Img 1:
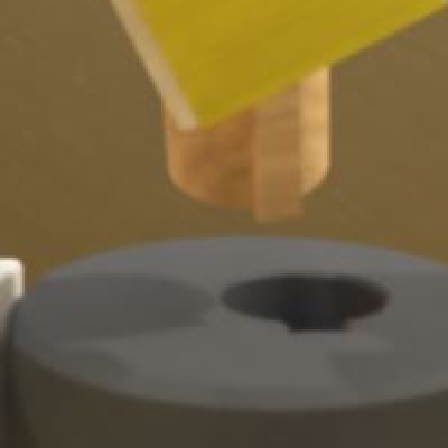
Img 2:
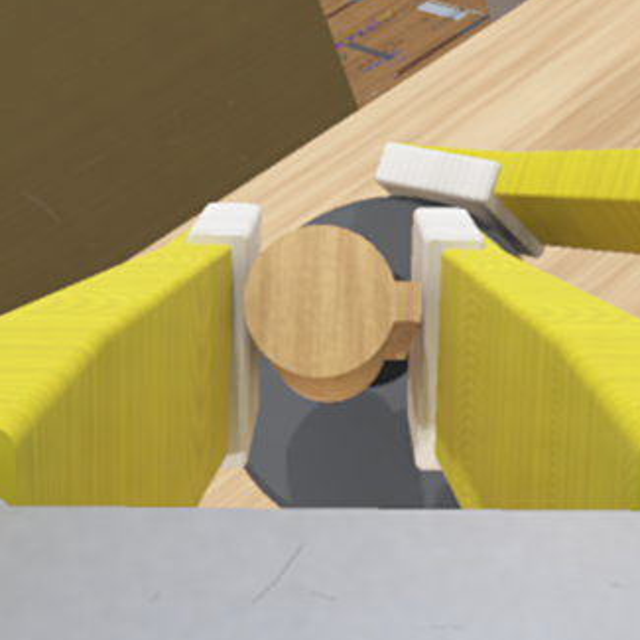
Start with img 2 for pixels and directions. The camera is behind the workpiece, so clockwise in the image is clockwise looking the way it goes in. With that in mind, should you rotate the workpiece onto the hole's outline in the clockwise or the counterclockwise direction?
Rotate it in the clockwise direction.

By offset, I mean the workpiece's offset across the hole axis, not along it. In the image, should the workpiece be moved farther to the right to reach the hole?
Yes

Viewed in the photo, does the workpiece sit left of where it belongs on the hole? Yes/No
Yes

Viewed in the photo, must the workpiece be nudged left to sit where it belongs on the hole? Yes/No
No

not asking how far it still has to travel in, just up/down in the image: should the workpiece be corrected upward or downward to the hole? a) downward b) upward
b

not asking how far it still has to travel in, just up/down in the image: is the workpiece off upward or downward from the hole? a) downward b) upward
a

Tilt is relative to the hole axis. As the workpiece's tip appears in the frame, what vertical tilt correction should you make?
Tip tilted down

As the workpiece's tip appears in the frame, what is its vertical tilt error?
Tip tilted up

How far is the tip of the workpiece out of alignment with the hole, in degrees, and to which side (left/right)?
18 degrees, left

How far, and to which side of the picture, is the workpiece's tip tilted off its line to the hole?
18° to the left
